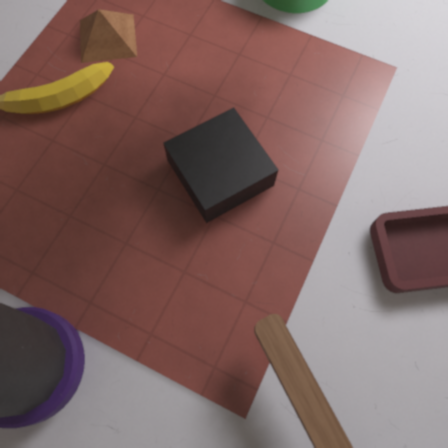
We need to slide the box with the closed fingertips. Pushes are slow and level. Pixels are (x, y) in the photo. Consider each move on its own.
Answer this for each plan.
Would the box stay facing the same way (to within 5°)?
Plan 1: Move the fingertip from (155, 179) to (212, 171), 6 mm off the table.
Yes.
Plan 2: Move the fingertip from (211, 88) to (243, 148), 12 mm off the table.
No.
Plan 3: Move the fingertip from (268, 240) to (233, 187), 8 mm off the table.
Yes.
